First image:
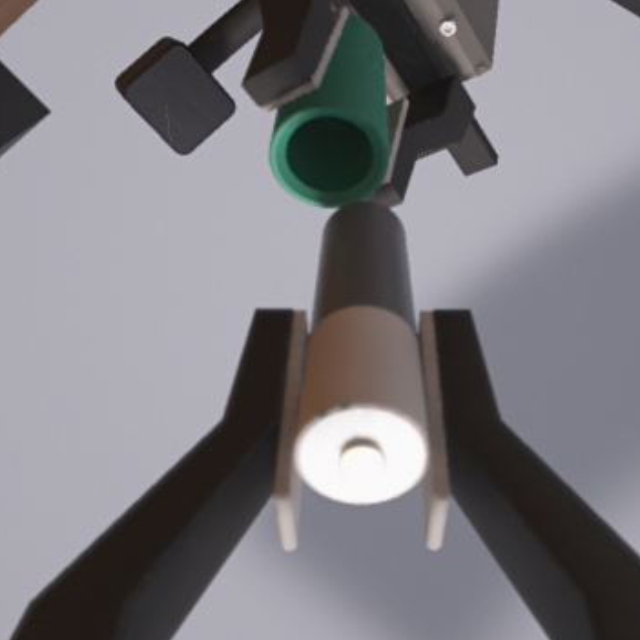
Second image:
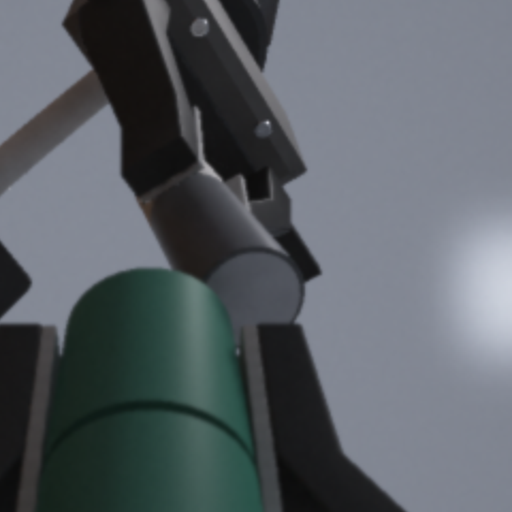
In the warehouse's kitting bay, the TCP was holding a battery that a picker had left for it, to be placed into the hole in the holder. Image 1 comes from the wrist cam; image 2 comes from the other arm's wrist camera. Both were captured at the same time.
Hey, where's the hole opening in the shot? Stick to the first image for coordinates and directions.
(329, 160)
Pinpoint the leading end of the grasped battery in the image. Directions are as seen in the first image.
(364, 238)
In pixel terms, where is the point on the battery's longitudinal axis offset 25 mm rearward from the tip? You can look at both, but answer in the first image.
(363, 299)
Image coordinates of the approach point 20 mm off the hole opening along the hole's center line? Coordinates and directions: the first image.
(325, 216)
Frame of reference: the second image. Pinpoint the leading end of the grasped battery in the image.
(251, 300)
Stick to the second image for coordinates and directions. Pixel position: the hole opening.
(149, 339)
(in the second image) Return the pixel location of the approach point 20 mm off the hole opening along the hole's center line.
(149, 273)
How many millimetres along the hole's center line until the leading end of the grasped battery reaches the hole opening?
8 mm
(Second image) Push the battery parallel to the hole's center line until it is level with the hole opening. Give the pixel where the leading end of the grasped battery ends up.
(257, 328)
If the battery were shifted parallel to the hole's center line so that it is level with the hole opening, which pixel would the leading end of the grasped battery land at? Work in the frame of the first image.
(364, 216)
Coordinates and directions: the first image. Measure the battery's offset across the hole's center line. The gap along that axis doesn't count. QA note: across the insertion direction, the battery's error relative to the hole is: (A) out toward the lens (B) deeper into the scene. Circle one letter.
B
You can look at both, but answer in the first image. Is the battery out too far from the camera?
Yes
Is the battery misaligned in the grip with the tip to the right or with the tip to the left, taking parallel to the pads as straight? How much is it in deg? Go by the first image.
0.0 degrees
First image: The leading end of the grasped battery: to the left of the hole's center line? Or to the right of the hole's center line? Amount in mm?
8 mm right
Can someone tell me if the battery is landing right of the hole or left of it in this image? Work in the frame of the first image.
It's landing right of it.
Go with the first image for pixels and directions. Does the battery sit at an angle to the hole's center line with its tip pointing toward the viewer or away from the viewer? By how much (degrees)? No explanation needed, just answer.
11.7 degrees away
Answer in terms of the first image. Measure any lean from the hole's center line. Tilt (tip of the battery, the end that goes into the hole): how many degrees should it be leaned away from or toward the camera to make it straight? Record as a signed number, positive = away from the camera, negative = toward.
-11.7°
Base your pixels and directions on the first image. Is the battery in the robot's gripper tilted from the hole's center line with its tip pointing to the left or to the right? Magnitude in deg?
0.7 degrees right
